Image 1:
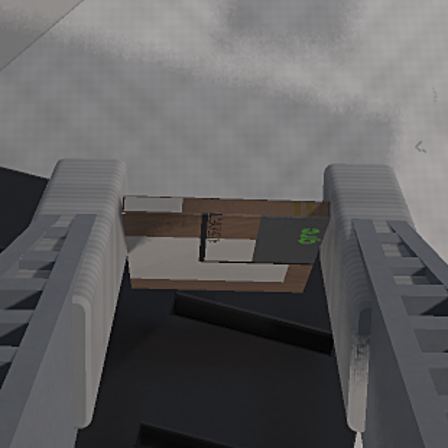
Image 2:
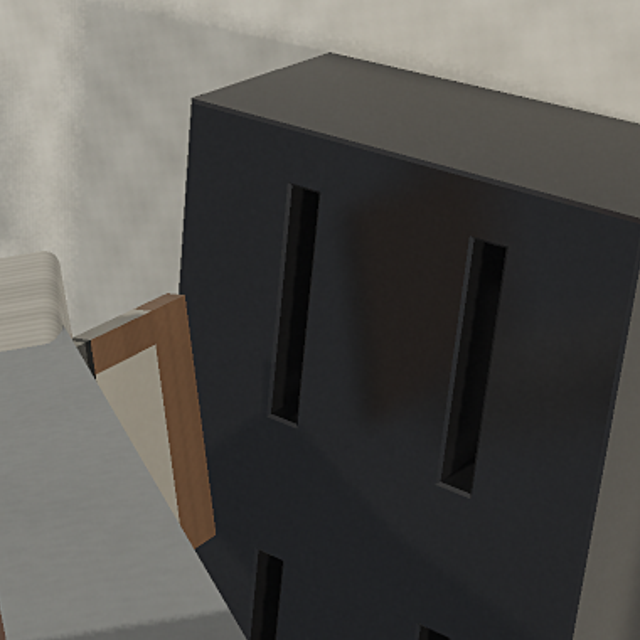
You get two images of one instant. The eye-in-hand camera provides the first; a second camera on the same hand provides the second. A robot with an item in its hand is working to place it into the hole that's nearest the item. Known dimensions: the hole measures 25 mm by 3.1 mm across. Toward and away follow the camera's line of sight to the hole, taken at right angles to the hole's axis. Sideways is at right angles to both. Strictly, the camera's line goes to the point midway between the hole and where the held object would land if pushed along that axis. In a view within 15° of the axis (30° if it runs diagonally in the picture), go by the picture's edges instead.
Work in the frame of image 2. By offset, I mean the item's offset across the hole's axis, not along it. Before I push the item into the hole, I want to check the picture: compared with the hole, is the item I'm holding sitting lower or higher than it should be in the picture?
lower
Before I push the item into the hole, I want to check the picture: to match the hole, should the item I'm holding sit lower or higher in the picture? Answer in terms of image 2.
higher
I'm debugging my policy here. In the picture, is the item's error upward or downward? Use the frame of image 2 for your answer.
Downward
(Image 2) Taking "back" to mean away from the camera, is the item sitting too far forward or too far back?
too far back
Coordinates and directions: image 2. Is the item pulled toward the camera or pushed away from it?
pushed
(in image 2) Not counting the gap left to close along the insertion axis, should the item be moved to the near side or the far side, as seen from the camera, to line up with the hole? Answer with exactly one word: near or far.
near
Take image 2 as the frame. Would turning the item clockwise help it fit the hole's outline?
Yes.
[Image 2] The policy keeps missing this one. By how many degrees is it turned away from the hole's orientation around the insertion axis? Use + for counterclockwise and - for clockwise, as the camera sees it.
13°
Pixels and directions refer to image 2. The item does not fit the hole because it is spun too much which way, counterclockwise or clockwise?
counterclockwise
